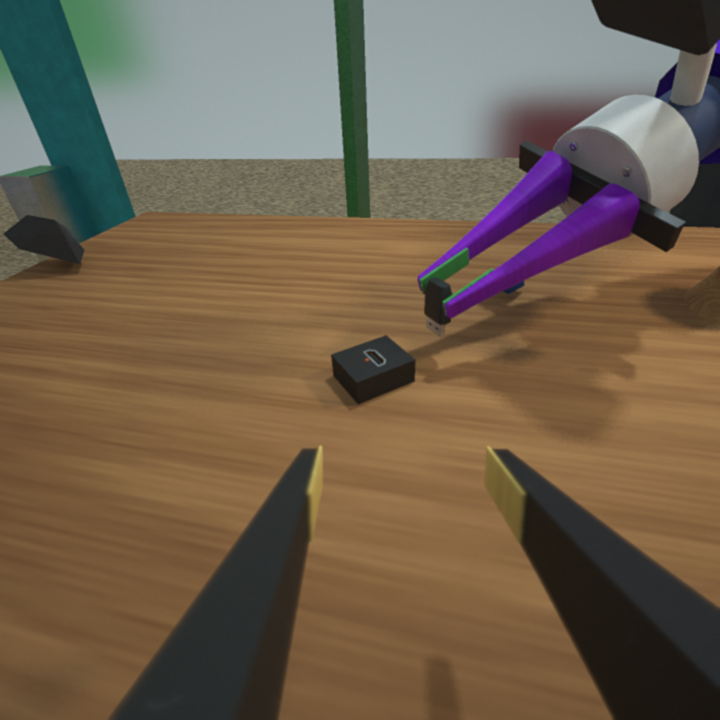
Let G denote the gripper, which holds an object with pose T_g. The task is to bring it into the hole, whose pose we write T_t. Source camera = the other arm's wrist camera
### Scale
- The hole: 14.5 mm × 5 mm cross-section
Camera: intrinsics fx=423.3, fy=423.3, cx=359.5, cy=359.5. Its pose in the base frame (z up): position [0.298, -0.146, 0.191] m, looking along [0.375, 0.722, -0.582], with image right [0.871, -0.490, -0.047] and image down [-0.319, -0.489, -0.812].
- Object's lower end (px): (436, 331)
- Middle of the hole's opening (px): (375, 357)
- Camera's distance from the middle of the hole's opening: 23.0 cm
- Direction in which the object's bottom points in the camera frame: [0.05, 0.81, 0.58]
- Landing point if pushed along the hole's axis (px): (436, 333)
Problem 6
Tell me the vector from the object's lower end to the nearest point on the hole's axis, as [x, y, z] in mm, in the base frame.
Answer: [-42.0, -1.5, 0.0]
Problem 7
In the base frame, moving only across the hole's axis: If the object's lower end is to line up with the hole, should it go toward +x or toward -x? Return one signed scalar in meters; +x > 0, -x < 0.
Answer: -0.0420
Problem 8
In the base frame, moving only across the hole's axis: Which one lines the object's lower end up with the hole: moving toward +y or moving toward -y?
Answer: -y
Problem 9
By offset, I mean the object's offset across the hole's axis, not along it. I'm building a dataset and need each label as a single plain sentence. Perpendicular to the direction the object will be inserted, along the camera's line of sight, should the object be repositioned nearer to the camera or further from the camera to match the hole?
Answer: It should be repositioned nearer to the camera.
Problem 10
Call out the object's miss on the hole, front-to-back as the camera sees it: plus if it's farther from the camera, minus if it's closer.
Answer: +25.4 mm
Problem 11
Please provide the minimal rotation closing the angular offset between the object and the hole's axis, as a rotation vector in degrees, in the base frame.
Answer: [0, 0, 0]
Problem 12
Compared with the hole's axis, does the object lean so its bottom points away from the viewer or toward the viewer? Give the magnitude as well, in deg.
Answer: 0°
